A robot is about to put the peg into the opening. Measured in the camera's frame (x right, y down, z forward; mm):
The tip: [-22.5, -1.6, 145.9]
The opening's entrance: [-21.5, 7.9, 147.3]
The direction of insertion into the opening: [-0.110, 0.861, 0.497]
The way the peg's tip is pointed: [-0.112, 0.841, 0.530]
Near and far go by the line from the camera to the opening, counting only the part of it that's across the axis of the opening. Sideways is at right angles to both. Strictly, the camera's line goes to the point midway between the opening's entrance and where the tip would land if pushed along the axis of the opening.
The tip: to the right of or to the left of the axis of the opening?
Left
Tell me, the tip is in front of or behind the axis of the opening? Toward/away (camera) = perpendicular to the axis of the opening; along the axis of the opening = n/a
Behind
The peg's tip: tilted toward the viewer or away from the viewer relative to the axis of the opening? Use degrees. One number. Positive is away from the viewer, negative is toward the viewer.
2.2
